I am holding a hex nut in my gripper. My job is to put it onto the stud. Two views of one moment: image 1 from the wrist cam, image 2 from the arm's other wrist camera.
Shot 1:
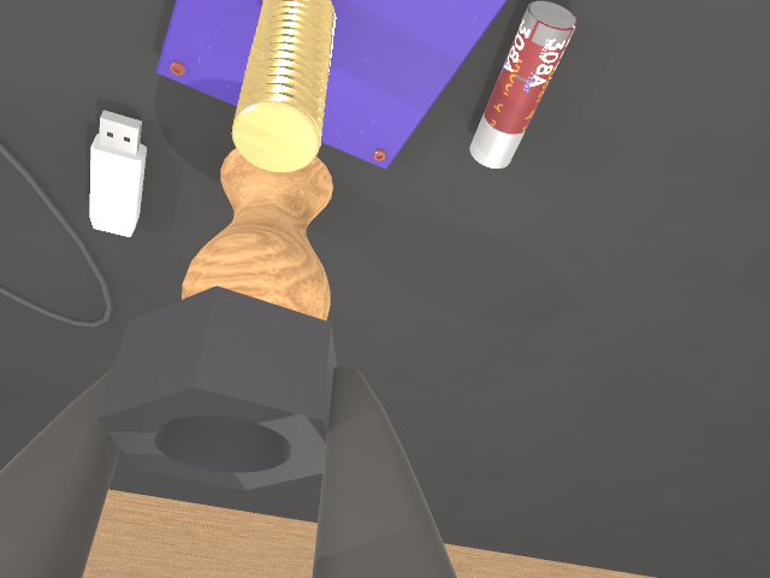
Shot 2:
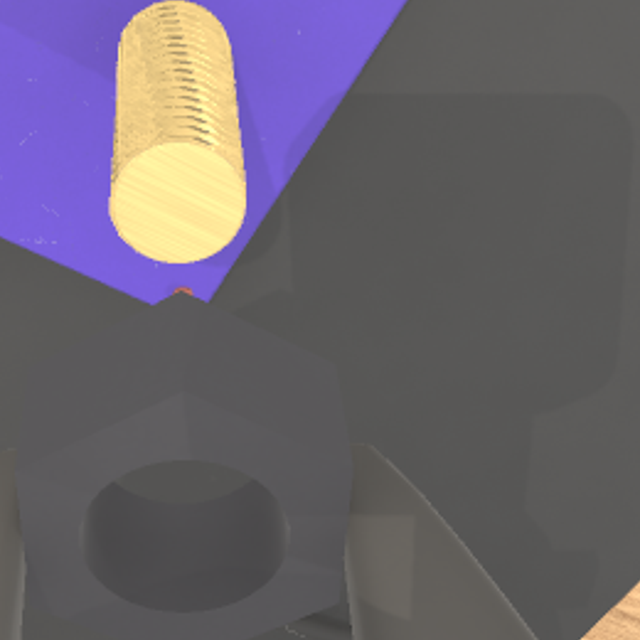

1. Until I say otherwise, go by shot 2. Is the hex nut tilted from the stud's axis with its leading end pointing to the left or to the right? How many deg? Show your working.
Leading end at [182, 432]
10 mm back along its center line: [183, 493]
If it were straight, that would be at [183, 493]
The difference has a component of 0.0 px to the left
At about 9.68 px/mm, that's 0.0 / 9.68 = 0.0 mm
Its back end leans asin(0.0 / 10) = 0° that way
Answer: 0°
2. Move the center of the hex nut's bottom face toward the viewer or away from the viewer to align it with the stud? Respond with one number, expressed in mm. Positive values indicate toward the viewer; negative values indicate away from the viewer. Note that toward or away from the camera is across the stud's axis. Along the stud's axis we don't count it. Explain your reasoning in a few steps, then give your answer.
Shot 2: leading end at [182, 432], stud at [178, 207]
Shot 1: leading end at [240, 351], stud at [275, 140]
Let g be the gap along the axis, d the offset away from shot 2's camera, and s the offset to the right in shot 2
s ≈ -0.1 mm
In shot 2 it looks 24.2 mm out along the axis: 0.48 g + 0.88 d = 24.2
In shot 1 it looks 35.4 mm out along the axis: 0.65 g - 0.73 d + 0.22 s = 35.4
Solving: g = 52.9 mm, d = -1.4 mm
Answer: -1.4
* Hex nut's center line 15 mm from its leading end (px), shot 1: [225, 434]
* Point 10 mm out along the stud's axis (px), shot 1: [270, 171]
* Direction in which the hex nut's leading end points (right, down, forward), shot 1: [0.01, -0.79, 0.61]
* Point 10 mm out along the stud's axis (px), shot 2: [179, 243]
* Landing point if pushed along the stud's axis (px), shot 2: [177, 196]
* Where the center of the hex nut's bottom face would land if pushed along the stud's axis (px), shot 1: [277, 147]
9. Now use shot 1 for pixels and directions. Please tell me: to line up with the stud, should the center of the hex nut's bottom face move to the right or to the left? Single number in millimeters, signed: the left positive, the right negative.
0.6
